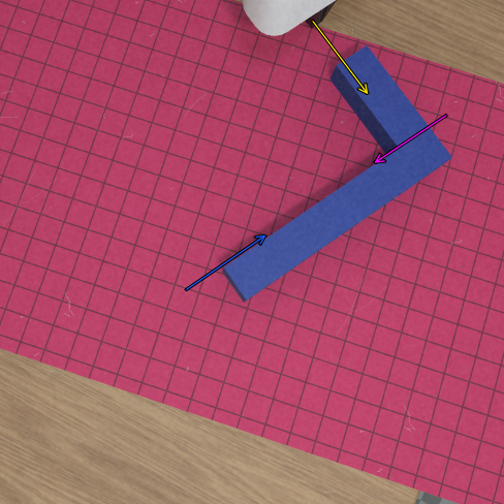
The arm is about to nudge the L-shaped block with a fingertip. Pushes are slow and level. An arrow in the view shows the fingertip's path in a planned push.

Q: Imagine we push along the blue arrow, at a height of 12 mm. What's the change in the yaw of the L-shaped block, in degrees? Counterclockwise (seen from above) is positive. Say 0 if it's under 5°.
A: 0
